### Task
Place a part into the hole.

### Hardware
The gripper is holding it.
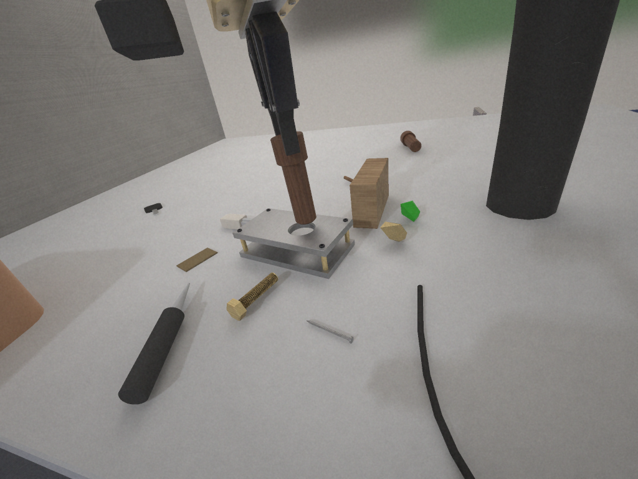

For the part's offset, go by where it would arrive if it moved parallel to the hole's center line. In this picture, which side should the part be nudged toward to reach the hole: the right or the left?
It should be nudged toward the left.
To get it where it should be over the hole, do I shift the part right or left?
left
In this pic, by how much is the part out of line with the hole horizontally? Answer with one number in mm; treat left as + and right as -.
-6.1 mm
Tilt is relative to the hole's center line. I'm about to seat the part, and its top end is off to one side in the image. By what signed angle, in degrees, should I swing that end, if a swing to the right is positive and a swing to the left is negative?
3°
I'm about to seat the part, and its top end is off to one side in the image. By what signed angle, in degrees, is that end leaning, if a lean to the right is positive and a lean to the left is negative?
-3°
